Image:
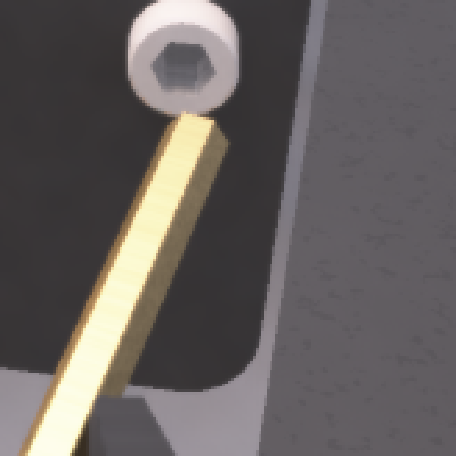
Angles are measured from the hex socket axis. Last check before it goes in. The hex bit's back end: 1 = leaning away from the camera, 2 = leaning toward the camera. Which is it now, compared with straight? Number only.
1

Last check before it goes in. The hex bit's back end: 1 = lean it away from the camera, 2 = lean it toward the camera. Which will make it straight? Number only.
2

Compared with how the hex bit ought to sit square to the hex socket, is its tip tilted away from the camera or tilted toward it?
Toward it

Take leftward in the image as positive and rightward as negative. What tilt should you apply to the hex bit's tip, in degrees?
17°

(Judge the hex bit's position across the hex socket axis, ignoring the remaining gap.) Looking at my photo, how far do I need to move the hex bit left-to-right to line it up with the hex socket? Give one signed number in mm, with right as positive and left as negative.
-1.4 mm

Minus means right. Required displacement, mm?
1.4 mm

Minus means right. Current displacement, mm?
-1.4 mm

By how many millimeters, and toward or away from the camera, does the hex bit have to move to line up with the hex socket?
1.9 mm toward the camera.
